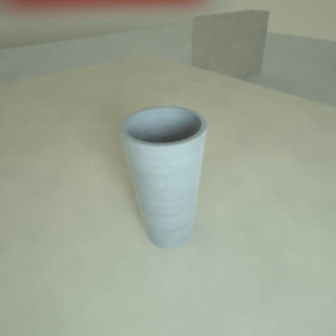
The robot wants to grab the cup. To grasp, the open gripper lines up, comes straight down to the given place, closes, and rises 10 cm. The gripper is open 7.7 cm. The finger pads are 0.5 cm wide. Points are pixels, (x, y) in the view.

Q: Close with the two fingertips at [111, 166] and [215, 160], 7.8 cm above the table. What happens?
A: It's held firmly, and lifts cleanly.
